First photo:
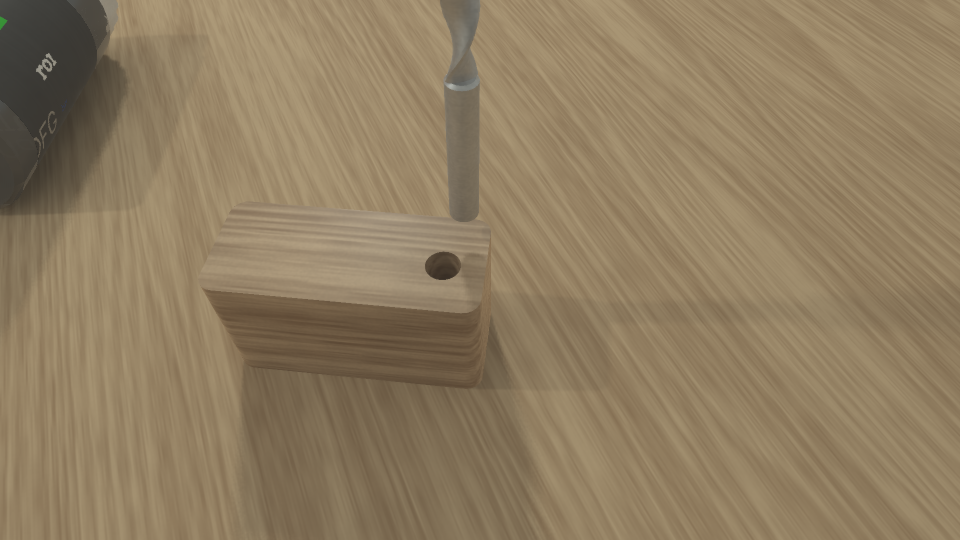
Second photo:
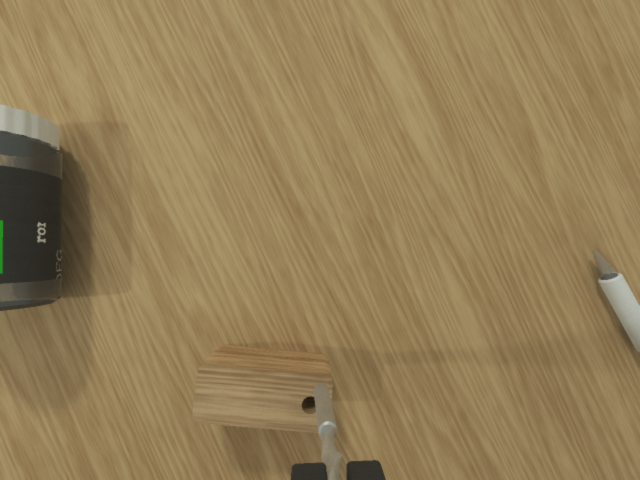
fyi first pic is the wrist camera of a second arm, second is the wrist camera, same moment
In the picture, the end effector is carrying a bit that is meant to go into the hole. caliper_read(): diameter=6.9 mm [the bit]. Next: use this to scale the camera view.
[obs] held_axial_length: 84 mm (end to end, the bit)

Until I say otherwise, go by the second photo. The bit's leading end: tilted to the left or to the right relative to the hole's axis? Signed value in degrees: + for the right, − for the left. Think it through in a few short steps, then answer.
Leading end at (320,389)
50 mm back along its center line: (331,452)
If it were straight, that would be at (328,452)
The difference has a component of 2.9 px to the right
At about 3.12 px/mm, that's 2.9 / 3.12 = 0.9 mm
Its rear end leans asin(0.9 / 50) = 1° that way, so its leading end points to the left
=> -1

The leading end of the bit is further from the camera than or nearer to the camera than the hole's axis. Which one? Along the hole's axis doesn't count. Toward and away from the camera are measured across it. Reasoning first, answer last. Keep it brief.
The second photo: leading end at (320,389), hole at (310,405)
The first photo: leading end at (464,213), hole at (442,265)
Let g be the gap along the axis, d the offset away from the second photo's camera, and s the offset to the right in the second photo
s ≈ 5.6 mm
In the second photo it looks -6.3 mm out along the axis: 0.4 g + 0.91 d - 0.03 s = -6.3
In the first photo it looks 11.8 mm out along the axis: 0.62 g - 0.78 d - 0.04 s = 11.8
Solving: g = 7.0 mm, d = -9.8 mm
=> nearer

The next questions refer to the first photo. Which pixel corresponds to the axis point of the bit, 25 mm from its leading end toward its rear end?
(462,129)

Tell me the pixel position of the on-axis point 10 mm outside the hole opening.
(440,237)

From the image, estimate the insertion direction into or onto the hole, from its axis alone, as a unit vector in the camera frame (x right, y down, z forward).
[0.01, 0.62, 0.79]

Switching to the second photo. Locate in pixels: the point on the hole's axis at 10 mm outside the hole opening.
(310,415)

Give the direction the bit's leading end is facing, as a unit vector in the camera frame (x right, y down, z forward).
[-0.06, 0.04, 1.00]

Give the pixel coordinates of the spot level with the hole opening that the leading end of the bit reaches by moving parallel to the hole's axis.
(320,384)

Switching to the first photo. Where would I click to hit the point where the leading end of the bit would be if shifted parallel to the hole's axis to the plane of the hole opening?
(465,233)
